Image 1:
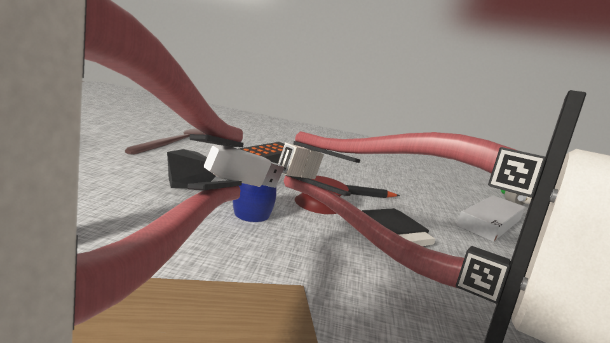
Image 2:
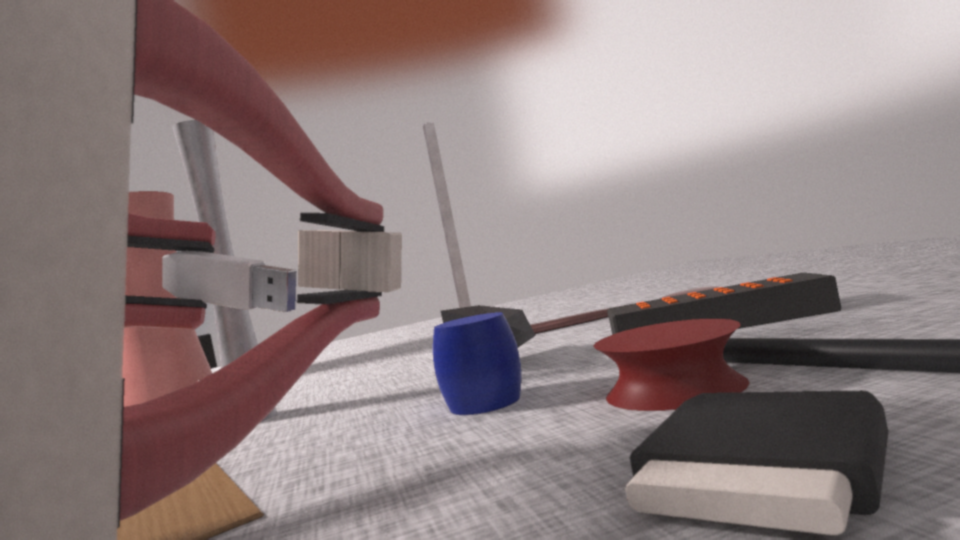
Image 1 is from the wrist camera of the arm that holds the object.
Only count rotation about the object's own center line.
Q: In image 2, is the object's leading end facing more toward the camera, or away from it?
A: Toward

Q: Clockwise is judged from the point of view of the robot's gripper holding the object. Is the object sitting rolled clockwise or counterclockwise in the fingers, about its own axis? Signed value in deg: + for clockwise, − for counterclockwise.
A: 20
